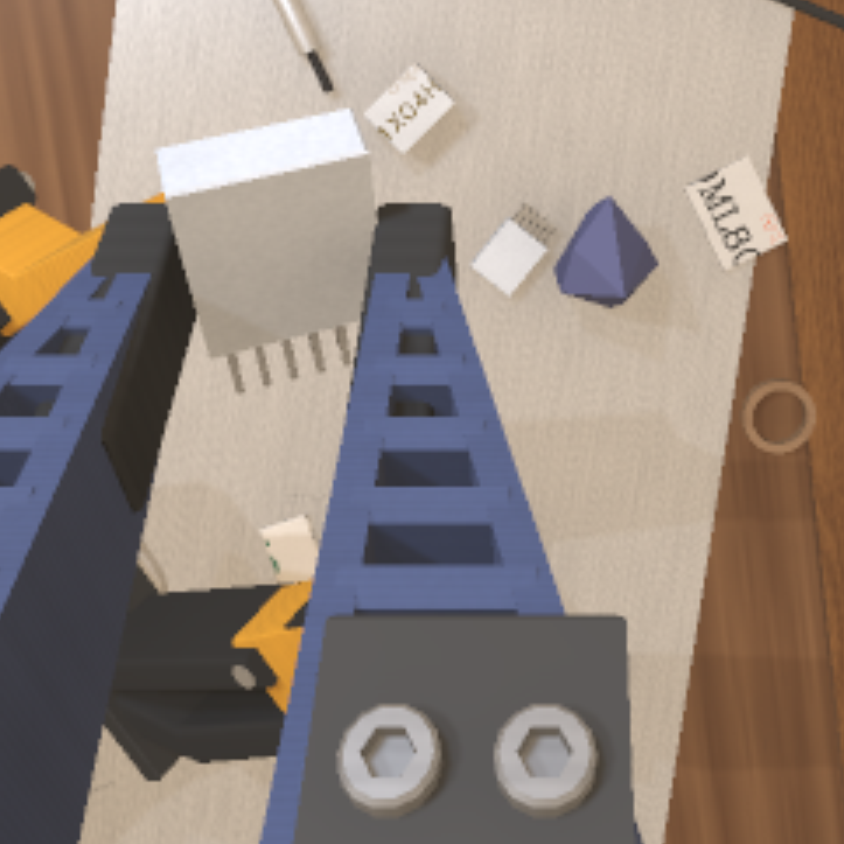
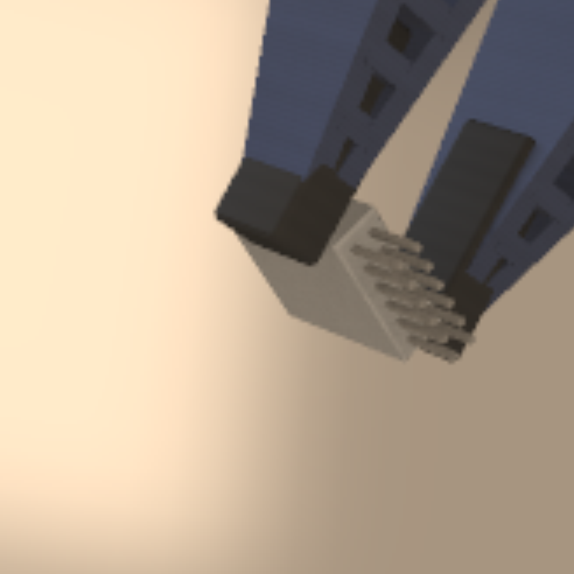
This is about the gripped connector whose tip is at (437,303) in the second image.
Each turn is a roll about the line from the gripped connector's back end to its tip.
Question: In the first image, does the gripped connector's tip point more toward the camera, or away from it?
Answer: away

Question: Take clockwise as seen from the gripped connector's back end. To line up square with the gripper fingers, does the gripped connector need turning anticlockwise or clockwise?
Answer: clockwise

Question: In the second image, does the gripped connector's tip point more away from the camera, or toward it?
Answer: toward

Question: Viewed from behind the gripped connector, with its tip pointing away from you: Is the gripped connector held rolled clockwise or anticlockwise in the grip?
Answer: anticlockwise

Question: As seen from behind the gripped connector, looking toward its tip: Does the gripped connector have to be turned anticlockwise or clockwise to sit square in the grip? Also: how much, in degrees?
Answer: 19.8° clockwise

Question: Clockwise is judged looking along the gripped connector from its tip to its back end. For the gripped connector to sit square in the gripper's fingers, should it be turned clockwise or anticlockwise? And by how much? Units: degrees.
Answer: 19.8° anticlockwise
